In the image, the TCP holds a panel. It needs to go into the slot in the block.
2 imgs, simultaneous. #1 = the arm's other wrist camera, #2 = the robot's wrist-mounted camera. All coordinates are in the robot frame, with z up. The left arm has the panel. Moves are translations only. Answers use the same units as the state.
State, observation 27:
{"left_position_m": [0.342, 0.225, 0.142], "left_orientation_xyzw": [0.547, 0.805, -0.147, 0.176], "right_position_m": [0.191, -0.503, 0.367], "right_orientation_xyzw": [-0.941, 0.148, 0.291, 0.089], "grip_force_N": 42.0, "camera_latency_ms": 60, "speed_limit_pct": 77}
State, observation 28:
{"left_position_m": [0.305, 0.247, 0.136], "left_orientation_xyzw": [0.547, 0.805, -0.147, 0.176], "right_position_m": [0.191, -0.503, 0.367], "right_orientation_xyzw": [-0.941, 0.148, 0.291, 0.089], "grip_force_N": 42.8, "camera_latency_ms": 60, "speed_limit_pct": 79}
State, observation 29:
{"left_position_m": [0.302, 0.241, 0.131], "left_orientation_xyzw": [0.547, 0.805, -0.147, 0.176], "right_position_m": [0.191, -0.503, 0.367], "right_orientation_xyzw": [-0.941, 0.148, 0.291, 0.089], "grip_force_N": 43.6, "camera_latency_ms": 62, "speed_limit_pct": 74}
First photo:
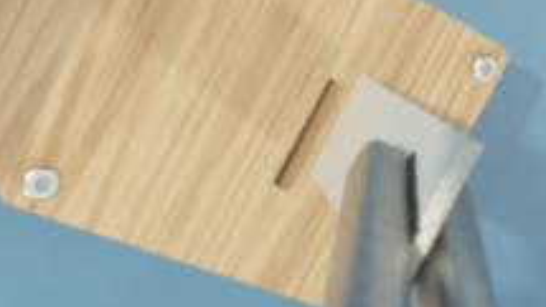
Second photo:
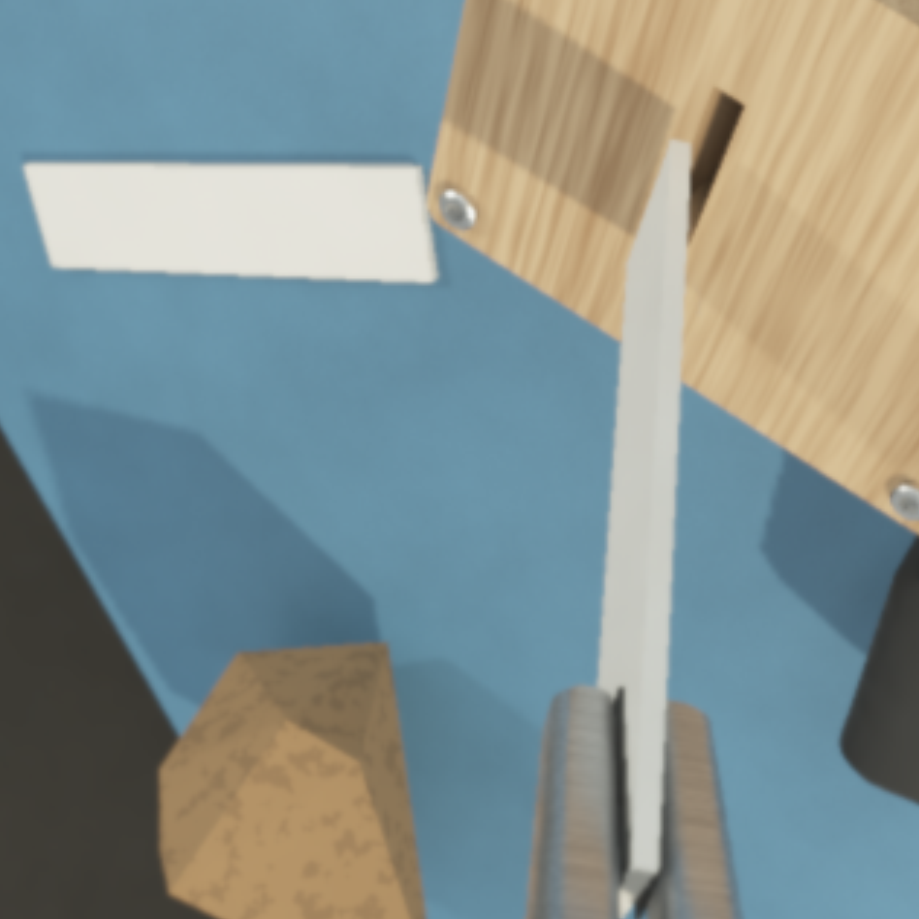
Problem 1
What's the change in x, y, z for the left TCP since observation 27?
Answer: [-0.040, 0.016, -0.011]
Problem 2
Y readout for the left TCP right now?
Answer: 0.241
